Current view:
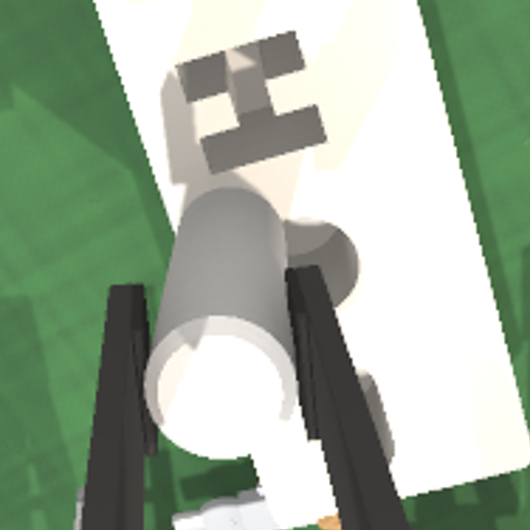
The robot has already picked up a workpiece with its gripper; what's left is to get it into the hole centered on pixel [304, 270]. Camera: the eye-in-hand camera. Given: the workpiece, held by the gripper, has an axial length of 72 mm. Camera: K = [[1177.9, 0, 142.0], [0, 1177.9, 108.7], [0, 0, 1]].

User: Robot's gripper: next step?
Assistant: Swing the workpiece's back end 8° away from the camera, pivoting on its tip. Shift the workpiece 13.4 mm right and 10.2 mm away from the camera. Then push it straight in.
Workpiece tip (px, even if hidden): (230, 236)
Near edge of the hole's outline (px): (297, 220)
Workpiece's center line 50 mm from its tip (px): (224, 332)
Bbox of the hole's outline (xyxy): [248, 219, 359, 320]
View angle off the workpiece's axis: 17°
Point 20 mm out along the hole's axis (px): (314, 320)
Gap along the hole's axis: 1.5 mm
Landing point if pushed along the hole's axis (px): (230, 233)
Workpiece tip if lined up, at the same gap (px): (304, 274)
